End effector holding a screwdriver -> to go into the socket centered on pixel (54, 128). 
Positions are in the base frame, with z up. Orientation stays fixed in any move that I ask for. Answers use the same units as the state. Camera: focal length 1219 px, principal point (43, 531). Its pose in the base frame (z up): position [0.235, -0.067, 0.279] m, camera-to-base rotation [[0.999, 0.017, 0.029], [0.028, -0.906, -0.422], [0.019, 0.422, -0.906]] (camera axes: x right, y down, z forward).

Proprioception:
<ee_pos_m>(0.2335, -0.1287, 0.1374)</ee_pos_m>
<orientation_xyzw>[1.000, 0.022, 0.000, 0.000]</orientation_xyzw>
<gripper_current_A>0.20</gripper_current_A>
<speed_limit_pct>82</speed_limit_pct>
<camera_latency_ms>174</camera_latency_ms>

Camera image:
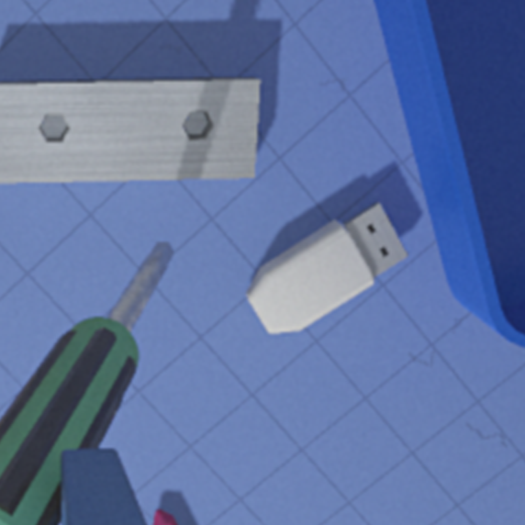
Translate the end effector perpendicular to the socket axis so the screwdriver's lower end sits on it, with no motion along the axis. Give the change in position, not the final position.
(-0.0241, 0.0242, 0.0000)

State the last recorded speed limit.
82%
